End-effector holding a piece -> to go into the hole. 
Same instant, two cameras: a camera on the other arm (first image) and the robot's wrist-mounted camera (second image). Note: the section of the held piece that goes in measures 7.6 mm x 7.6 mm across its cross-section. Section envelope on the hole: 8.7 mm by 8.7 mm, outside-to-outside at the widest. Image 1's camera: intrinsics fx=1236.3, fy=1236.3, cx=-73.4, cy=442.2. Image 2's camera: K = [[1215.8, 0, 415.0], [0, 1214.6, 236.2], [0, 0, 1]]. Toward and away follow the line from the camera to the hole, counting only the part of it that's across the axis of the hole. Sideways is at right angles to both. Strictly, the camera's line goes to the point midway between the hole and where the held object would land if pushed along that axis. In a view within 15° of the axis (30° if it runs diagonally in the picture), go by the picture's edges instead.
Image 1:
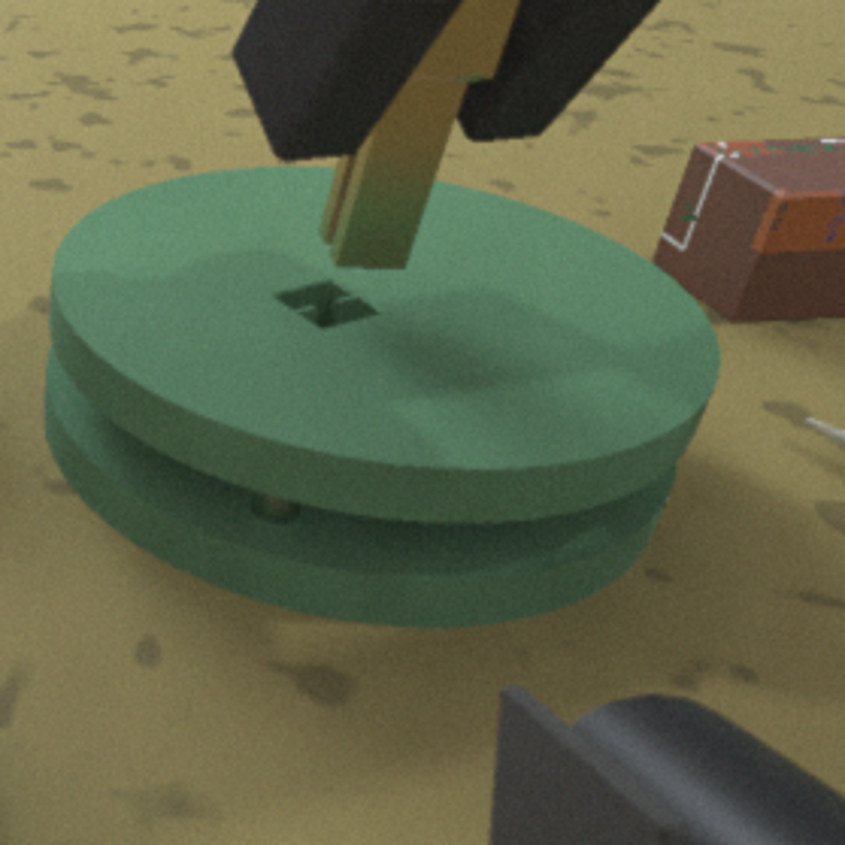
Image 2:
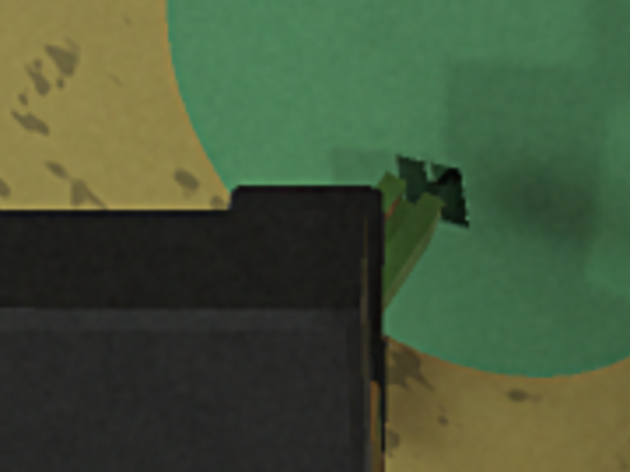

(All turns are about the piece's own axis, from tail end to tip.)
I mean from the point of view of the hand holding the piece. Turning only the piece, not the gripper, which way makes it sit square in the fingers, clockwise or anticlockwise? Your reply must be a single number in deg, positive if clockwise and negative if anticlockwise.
-15

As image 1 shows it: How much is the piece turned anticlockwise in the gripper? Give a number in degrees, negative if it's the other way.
-15

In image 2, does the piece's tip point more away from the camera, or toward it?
away

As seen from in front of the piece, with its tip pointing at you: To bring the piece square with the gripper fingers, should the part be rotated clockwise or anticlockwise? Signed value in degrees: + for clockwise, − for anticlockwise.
15
